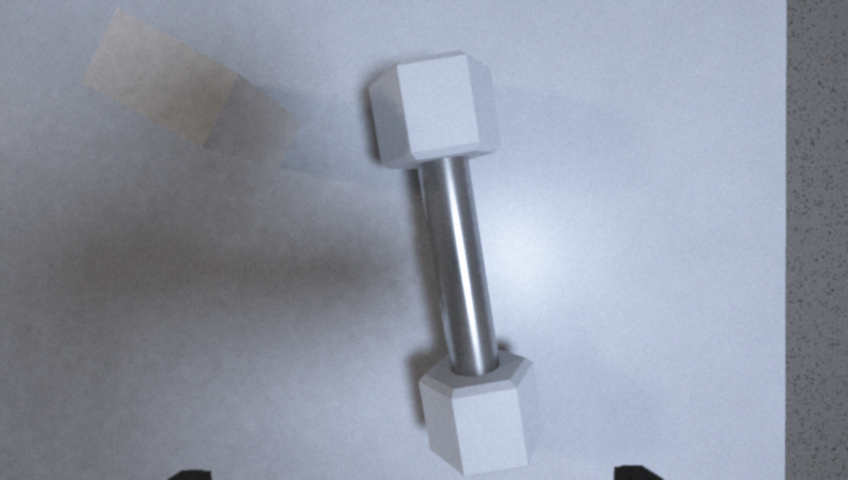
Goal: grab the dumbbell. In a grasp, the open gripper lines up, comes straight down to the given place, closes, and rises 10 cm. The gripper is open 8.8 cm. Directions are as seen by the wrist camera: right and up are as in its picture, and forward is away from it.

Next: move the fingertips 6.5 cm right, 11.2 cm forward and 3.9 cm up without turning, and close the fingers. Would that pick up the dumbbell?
No
